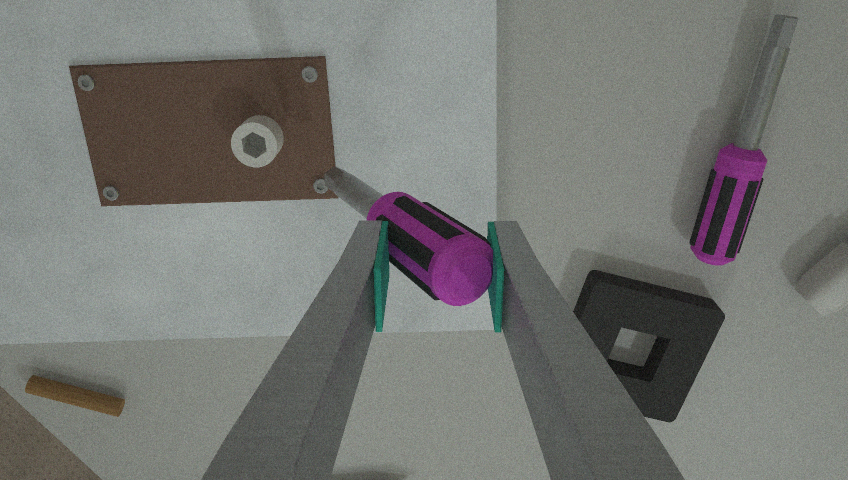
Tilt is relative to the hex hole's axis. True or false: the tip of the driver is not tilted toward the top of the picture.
True

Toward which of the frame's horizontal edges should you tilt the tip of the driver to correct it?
Toward the top edge

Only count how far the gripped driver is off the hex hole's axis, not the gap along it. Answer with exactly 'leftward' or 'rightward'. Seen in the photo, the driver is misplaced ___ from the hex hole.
rightward

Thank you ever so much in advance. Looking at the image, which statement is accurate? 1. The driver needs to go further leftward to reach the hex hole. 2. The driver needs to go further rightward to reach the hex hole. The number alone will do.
1

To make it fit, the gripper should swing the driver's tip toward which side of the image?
Right

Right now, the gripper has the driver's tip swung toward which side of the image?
Left

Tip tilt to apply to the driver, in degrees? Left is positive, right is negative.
-26.8°

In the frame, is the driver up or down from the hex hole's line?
It's down from the line in the frame.

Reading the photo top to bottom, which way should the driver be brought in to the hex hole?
Toward the top

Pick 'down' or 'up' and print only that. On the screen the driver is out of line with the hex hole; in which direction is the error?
down
